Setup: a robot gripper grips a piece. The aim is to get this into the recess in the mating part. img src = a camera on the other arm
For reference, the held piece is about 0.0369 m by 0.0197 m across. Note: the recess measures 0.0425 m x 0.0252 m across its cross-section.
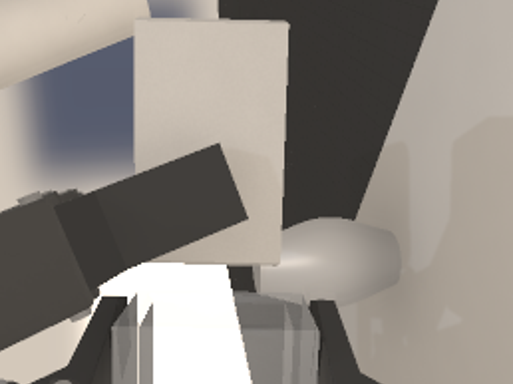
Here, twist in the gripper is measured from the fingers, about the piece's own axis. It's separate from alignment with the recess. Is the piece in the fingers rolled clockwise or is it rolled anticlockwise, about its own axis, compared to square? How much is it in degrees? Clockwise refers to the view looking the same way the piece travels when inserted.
clockwise, 10°
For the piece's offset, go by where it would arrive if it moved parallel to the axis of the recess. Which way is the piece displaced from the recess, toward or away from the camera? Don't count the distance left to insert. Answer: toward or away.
toward
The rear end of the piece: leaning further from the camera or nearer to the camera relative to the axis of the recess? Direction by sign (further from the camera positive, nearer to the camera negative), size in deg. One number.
0
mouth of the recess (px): (218, 307)
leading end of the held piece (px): (209, 257)
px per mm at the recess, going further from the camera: 1.0
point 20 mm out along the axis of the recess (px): (219, 241)
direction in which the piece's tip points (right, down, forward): [-0.02, 0.99, 0.15]
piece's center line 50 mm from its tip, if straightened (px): (212, 67)
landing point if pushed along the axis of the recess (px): (208, 320)
